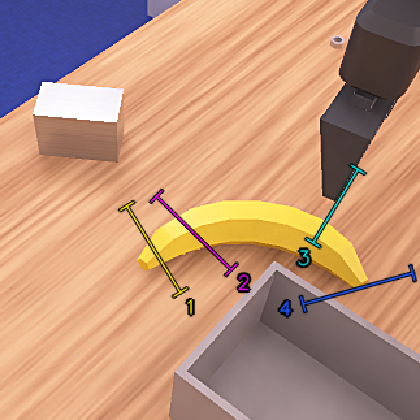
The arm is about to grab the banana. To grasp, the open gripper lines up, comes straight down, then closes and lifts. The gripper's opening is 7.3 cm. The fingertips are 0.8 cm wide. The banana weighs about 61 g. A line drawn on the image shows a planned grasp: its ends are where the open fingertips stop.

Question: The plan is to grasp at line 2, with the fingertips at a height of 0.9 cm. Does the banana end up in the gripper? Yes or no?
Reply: Yes
